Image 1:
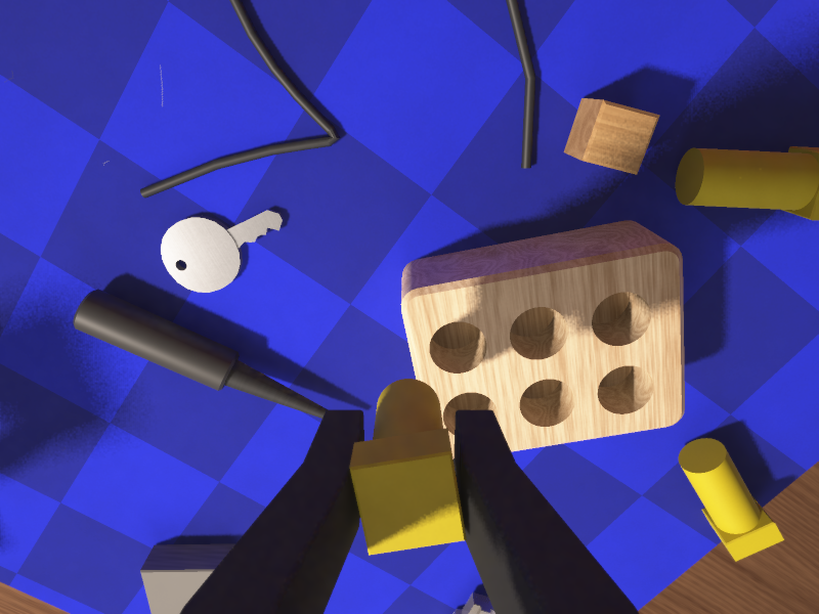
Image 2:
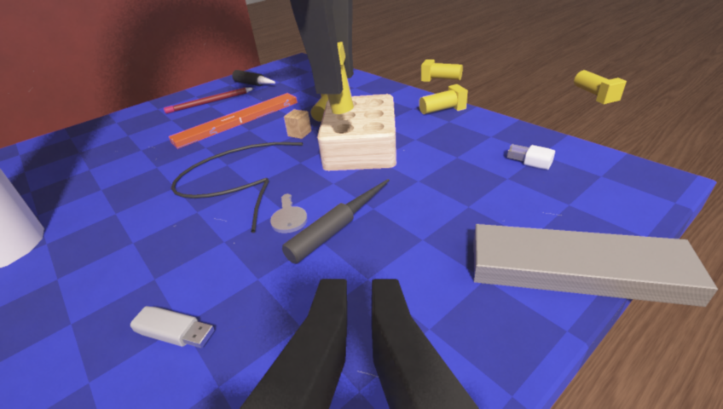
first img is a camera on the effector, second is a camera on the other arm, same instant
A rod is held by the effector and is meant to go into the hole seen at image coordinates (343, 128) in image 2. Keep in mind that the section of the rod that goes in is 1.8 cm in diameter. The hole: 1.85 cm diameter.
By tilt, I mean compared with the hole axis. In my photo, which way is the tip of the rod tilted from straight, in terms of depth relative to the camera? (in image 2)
Toward the camera
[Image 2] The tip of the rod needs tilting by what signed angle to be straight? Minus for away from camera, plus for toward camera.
-2.7°
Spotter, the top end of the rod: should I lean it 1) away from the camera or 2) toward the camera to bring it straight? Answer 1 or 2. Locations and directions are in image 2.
2
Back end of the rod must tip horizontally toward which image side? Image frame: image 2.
Right
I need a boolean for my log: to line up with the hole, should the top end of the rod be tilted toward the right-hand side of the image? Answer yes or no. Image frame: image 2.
yes
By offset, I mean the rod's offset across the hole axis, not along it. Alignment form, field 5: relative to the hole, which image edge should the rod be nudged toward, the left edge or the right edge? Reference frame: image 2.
Left edge
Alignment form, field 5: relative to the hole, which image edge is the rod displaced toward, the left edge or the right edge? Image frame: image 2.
Right edge
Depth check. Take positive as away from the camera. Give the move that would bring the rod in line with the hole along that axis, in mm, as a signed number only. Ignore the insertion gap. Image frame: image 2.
+17
